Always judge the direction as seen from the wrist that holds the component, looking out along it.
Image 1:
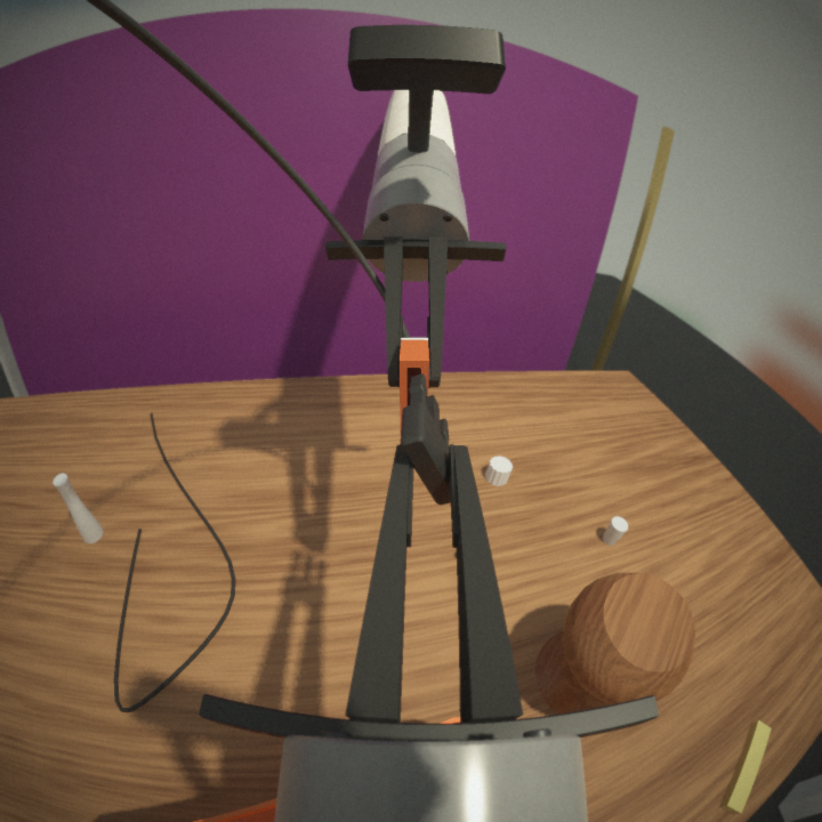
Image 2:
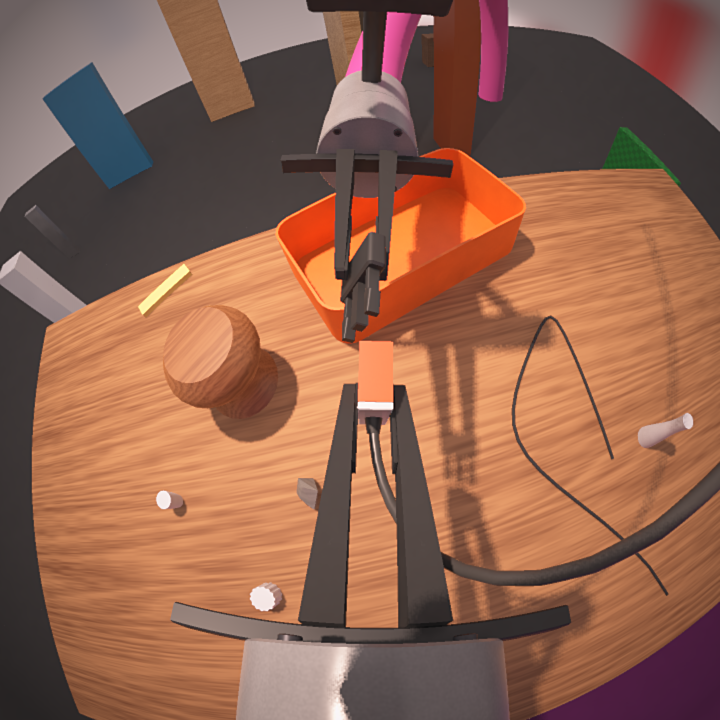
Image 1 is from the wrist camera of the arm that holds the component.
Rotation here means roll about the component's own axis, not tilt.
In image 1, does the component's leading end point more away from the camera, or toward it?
Away
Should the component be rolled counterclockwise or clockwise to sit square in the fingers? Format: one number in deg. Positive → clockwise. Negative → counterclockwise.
23
